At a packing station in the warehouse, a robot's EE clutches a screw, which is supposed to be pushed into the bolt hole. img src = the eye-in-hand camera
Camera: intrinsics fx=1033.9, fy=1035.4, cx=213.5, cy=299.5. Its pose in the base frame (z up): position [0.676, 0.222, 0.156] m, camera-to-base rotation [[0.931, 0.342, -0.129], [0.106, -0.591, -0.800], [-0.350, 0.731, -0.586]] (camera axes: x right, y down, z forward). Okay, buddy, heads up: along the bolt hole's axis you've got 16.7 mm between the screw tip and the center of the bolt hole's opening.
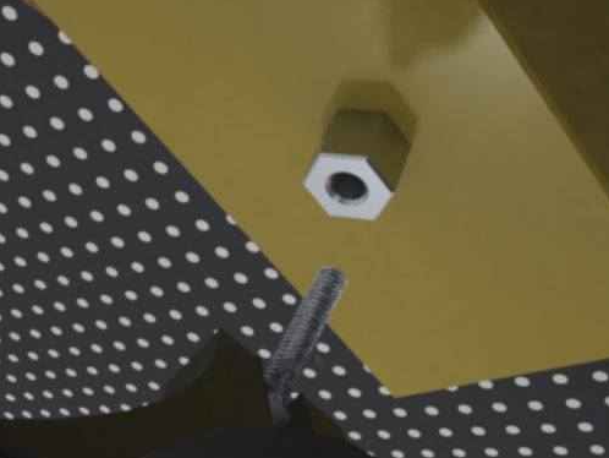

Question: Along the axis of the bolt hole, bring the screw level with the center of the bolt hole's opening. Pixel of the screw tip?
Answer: [367, 188]

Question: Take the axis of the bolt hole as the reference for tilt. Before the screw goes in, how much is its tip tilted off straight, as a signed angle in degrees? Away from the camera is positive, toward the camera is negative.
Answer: -4°

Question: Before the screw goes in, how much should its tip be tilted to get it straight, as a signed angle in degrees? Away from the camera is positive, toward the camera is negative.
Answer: +4°

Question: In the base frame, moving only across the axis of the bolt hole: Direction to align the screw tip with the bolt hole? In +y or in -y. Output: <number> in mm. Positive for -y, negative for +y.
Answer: 1

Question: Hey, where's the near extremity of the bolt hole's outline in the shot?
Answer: [351, 176]

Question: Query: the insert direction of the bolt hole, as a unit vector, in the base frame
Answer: [0.00, 0.00, -1.00]

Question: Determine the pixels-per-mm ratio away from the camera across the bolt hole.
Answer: 5.1

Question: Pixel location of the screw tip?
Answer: [333, 275]

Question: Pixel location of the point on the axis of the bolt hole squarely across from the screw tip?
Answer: [311, 275]

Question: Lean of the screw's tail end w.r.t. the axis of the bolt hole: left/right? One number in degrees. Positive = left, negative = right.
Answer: 5

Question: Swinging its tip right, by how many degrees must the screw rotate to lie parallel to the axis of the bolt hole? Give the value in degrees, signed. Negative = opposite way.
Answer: -5

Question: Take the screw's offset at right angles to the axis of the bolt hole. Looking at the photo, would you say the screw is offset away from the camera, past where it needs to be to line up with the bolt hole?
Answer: No

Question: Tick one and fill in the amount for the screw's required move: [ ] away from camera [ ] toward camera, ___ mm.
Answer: Away from camera, 1 mm

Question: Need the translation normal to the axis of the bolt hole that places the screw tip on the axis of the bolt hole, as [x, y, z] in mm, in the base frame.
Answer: [-2.7, -1.3, 0.0]

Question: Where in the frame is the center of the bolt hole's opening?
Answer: [346, 189]

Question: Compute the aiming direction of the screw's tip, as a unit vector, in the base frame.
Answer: [0.09, 0.06, -0.99]

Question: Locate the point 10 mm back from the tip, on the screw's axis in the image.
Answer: [302, 333]
